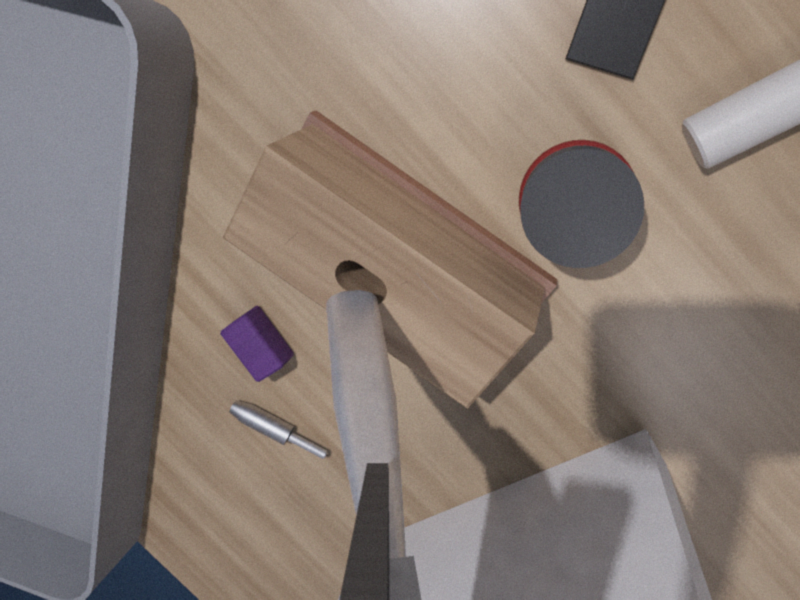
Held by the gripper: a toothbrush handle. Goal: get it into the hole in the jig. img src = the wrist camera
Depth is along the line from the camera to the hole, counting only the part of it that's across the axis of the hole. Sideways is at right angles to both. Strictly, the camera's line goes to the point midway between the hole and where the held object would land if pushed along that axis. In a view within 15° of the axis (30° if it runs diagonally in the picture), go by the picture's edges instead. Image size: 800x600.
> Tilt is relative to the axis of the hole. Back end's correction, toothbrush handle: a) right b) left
b

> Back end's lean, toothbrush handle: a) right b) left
a

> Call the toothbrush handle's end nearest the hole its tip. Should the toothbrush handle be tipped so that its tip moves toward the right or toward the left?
Its tip should move toward the right.

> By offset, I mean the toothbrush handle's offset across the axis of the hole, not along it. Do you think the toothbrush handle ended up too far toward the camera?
No

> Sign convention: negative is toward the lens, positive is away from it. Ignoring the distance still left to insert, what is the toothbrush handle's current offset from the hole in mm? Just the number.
5.2

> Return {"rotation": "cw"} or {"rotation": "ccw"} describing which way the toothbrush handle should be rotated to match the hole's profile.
{"rotation": "cw"}
